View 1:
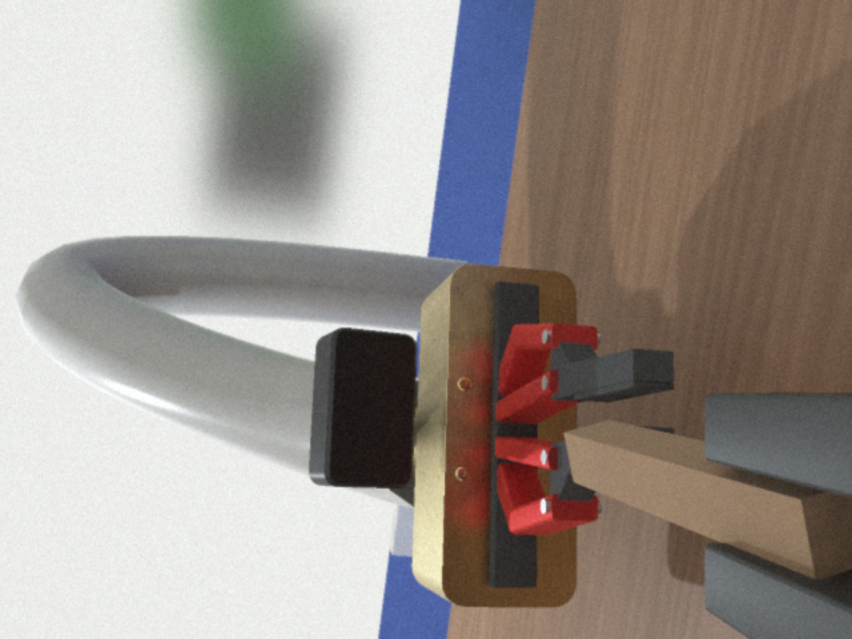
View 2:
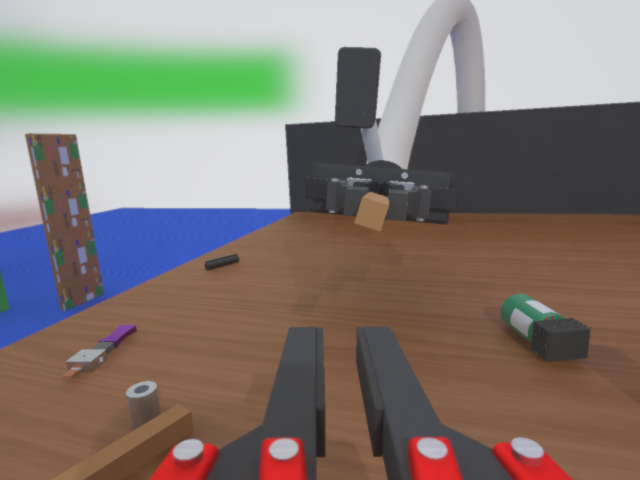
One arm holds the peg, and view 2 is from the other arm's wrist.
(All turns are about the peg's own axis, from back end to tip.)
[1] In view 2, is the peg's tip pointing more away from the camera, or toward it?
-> toward
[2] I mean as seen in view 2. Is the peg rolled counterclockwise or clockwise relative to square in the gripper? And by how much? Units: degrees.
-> clockwise, 12°
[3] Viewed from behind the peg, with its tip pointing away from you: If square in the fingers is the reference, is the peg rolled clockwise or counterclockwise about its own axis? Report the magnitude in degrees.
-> counterclockwise, 12°
